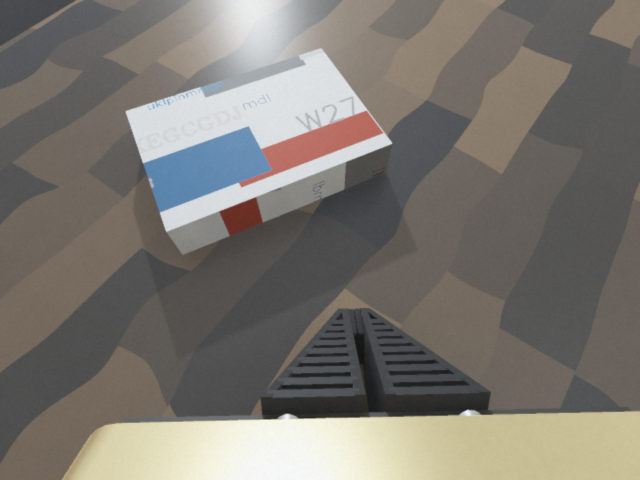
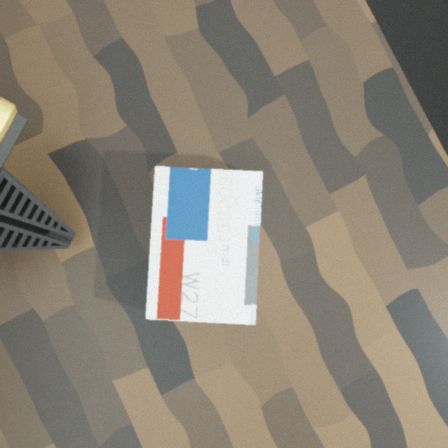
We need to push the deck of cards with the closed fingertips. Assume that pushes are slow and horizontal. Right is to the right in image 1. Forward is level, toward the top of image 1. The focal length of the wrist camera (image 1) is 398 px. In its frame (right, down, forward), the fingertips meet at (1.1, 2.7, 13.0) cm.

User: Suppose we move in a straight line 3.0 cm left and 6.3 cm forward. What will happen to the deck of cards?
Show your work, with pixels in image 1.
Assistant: The push goes from (353, 322) to (273, 169).
In image 1, it goes mostly up.
The center of mass is at (258, 142). Projected to the push's height, it's at (259, 149).
The push's line passes through the center of mass.
Pushing up, through the center of mass, slides it with almost no turn.
Answer: It slides along with almost no turn.

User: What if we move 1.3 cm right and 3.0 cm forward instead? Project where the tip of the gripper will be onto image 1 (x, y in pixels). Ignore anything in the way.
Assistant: (385, 240)

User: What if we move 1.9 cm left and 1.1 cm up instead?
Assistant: (292, 311)
